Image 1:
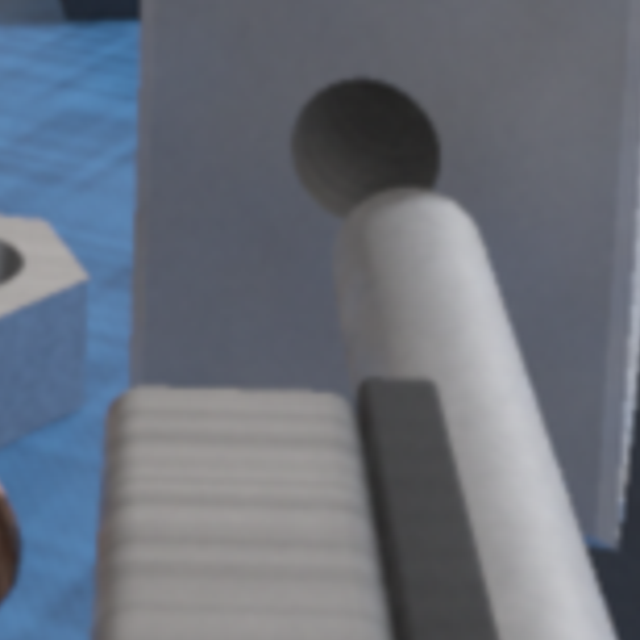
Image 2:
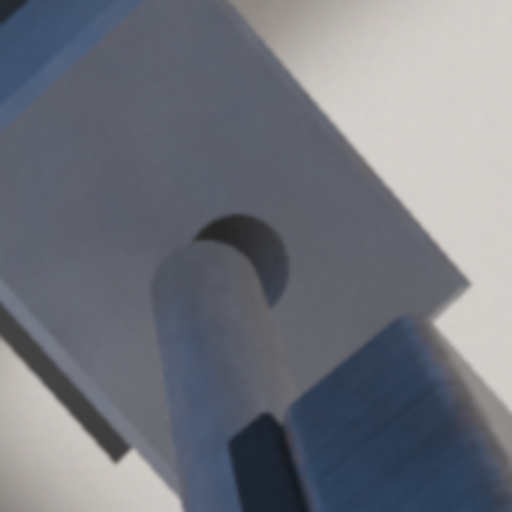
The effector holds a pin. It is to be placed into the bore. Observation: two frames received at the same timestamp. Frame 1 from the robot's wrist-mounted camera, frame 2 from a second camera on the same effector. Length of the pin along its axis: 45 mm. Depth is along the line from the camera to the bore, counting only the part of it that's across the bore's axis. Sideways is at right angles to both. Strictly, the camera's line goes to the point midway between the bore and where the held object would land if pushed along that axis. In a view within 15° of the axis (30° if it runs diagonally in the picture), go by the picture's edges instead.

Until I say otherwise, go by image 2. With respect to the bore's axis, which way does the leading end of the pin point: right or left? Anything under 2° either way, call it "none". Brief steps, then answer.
Leading end at (205, 294)
10 mm back along its center line: (221, 359)
If it were straight, that would be at (253, 331)
The difference has a component of 31.4 px left
At about 17.04 px/mm, that's 31.4 / 17.04 = 1.8 mm
Its rear end leans asin(1.8 / 10) = 10° that way, so its leading end points right
So: Right
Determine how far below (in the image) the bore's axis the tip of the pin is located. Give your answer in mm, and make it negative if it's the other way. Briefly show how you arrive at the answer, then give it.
Leading end at (205, 294), bore at (236, 269)
Gap along the axis ≈ 6.5 mm
Pushed straight in, it lands at (178, 273)
Its miss has a component of 2.7 px toward the bottom of the picture
Scale that way ≈ 15.06 px/mm
Offset = 2.7 / 15.06 = 0.2 mm
So: 0.2
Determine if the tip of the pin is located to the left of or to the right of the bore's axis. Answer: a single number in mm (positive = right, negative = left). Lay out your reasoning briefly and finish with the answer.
Leading end at (205, 294), bore at (236, 269)
Gap along the axis ≈ 6.5 mm
Pushed straight in, it lands at (178, 273)
Its miss has a component of 58.3 px left
Scale that way ≈ 14.5 px/mm
Offset = 58.3 / 14.5 = 4.0 mm
So: -4.0
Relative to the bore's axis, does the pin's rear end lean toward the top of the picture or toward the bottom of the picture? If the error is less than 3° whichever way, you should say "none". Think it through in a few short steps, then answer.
Leading end at (205, 294)
10 mm back along its center line: (221, 359)
If it were straight, that would be at (253, 331)
The difference has a component of 28.3 px toward the bottom of the picture
At about 17.76 px/mm, that's 28.3 / 17.76 = 1.6 mm
Its rear end leans asin(1.6 / 10) = 9° that way, so its leading end points toward the top of the picture
So: Down
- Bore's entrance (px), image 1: (365, 151)
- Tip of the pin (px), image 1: (407, 261)
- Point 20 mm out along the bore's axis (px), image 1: (283, 319)
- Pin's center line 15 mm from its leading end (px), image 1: (446, 417)
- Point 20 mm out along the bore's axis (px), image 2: (343, 339)
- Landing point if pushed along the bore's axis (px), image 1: (427, 210)
